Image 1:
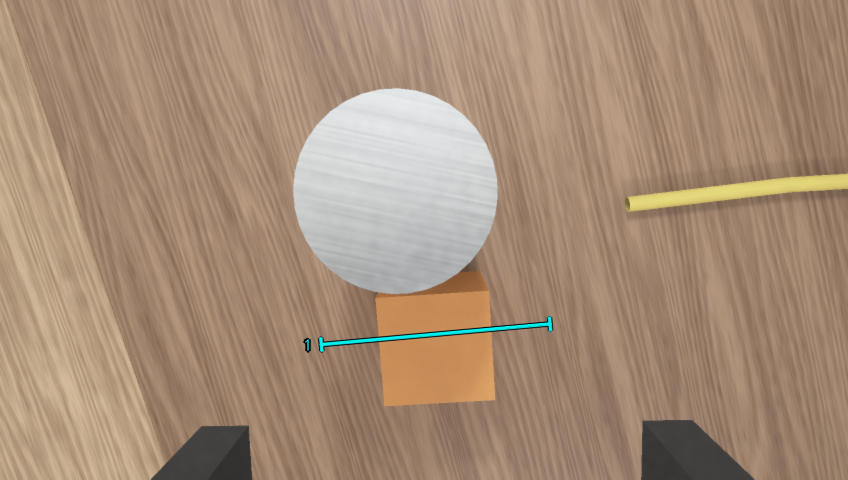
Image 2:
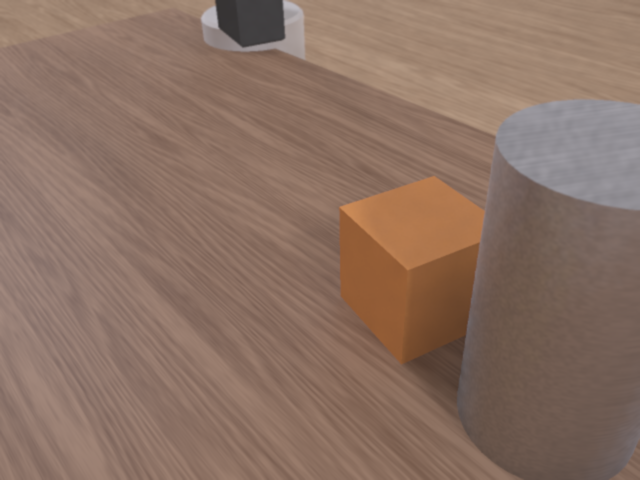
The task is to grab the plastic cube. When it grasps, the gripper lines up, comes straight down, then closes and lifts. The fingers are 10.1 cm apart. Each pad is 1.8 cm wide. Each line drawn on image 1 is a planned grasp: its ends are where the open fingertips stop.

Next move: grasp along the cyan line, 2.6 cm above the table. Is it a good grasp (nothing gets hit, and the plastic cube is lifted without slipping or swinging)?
Yes
